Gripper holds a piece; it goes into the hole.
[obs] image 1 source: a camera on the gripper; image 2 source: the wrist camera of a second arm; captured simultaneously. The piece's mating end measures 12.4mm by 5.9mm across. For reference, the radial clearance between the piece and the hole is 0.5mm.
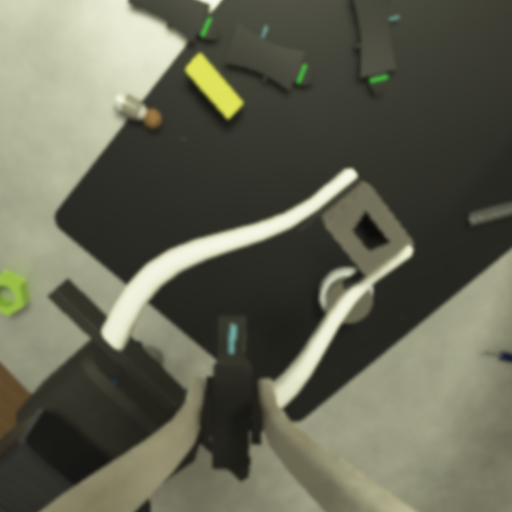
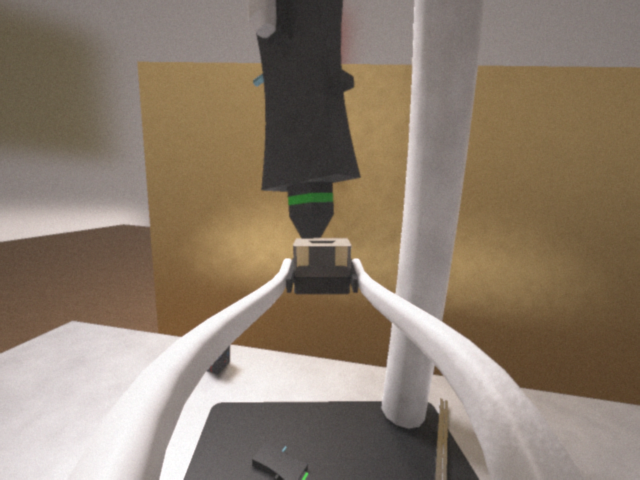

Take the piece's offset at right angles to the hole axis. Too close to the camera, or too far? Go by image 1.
Too far.
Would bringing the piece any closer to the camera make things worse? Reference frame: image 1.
No
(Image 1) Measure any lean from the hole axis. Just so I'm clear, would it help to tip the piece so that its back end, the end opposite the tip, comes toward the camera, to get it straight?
No
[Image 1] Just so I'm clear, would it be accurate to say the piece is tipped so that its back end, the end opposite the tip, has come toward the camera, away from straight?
Yes
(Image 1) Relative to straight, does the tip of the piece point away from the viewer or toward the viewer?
away
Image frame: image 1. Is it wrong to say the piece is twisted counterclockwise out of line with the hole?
Yes
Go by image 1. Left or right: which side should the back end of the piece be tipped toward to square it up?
Left
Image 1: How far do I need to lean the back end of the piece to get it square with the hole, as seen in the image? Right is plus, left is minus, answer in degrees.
-5°
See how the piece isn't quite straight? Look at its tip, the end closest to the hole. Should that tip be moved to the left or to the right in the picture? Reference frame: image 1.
Right
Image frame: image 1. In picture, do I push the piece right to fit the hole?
Yes
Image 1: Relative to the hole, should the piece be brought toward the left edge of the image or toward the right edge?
It should be brought toward the right edge.
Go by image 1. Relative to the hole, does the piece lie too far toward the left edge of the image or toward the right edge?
It lies too far toward the left edge.
